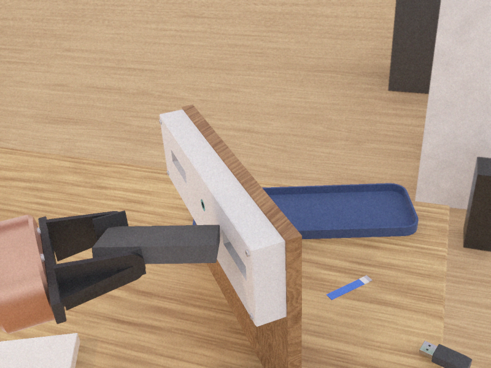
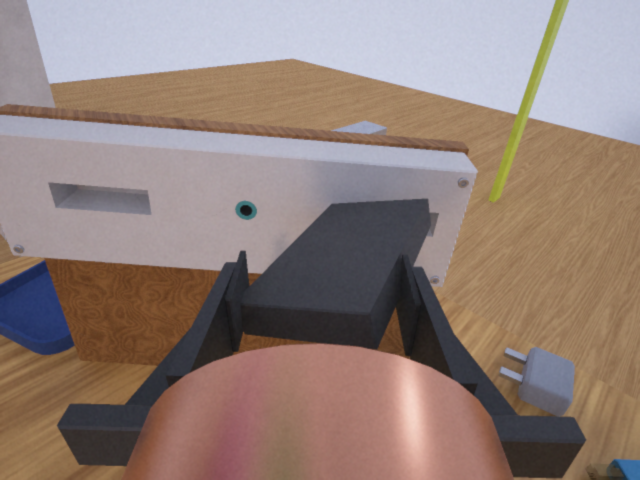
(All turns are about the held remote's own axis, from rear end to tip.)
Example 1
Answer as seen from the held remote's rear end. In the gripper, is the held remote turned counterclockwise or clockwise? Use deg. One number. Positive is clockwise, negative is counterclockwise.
-14
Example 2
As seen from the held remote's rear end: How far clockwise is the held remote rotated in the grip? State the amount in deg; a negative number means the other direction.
-14
